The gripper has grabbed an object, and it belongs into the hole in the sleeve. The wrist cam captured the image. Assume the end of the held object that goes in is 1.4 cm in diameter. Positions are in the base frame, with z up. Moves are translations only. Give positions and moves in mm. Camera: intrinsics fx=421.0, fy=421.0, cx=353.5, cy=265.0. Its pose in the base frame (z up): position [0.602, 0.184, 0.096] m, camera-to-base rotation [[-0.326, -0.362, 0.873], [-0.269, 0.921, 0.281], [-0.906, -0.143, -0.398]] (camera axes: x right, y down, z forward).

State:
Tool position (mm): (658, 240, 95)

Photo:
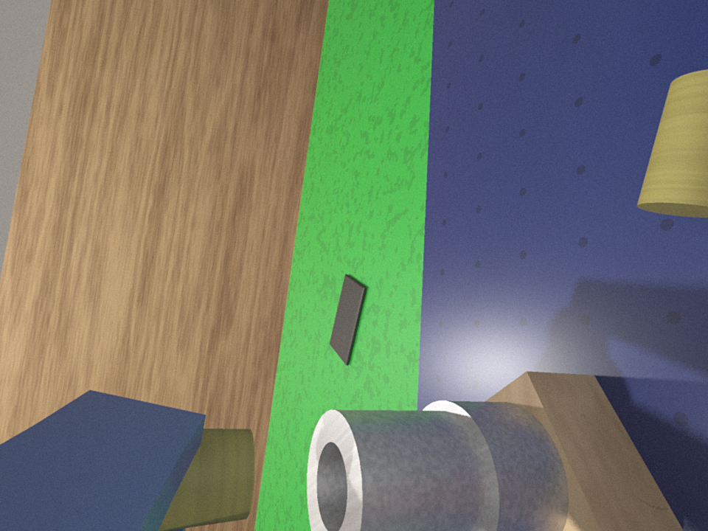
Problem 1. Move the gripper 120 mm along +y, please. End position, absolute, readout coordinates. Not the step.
(658, 360, 95)
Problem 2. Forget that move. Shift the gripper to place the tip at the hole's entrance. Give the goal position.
(658, 244, 79)
